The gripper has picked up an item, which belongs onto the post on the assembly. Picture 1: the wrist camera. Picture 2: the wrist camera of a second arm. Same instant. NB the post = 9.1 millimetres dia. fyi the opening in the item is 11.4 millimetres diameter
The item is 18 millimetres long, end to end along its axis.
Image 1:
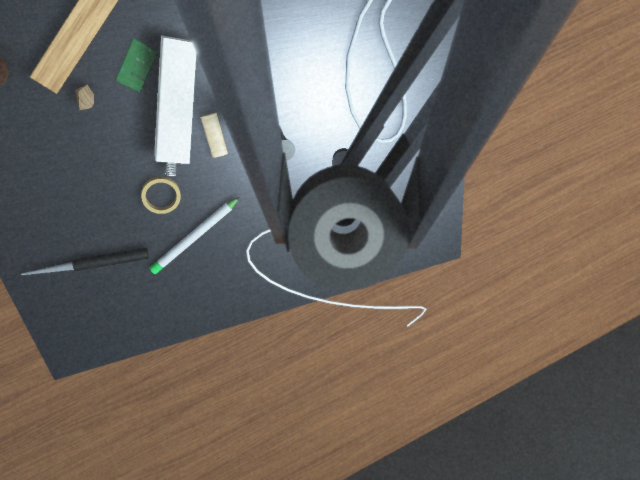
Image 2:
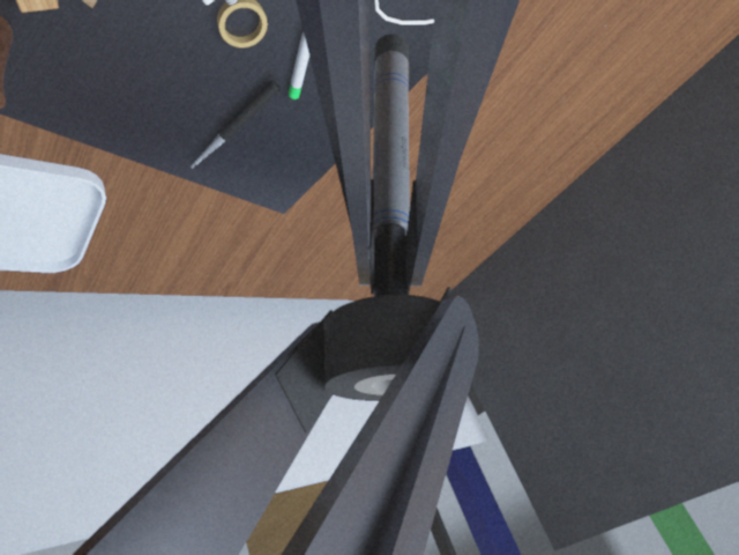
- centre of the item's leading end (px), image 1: (343, 217)
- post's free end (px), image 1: (343, 213)
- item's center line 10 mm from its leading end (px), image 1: (346, 227)
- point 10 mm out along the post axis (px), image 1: (343, 223)
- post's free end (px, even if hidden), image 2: (389, 304)
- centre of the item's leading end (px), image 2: (389, 319)
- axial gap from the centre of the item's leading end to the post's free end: 4.3 mm
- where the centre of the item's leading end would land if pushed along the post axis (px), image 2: (389, 304)
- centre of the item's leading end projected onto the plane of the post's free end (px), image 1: (343, 213)
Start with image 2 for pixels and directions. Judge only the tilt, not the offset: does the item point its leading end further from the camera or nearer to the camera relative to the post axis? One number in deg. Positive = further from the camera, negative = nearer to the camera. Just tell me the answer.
2
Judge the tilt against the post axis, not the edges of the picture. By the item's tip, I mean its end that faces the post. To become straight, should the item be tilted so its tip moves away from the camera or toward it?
It should be tilted so its tip moves toward the camera.
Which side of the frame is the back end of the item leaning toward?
Right
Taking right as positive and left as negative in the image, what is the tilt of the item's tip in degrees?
-4°
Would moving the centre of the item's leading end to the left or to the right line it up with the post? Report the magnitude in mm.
0.1 mm right
